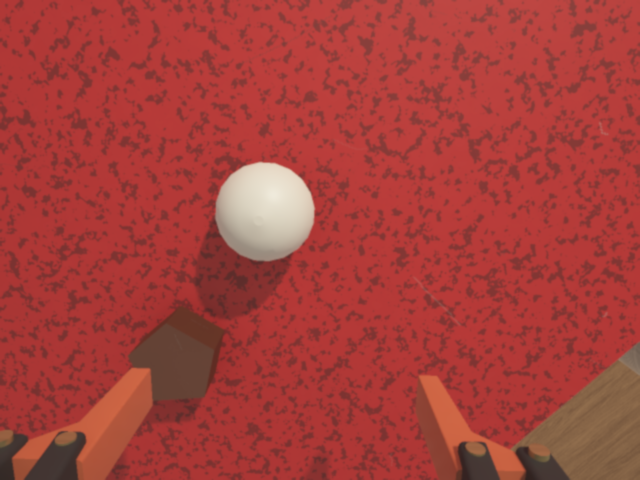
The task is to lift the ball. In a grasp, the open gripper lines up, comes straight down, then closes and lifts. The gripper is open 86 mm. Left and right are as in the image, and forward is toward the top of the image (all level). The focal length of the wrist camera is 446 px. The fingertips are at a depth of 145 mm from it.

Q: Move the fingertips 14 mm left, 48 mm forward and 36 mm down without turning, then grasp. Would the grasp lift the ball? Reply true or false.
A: true

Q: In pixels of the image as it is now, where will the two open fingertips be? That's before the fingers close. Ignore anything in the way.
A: [140, 222] and [367, 228]

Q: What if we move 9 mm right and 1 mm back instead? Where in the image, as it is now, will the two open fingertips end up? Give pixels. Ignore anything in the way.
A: [180, 389] and [445, 396]

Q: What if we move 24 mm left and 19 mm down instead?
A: [105, 359] and [341, 365]

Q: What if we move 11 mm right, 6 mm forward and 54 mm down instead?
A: [222, 307] and [417, 312]

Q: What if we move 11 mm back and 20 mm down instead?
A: [173, 384] and [404, 390]
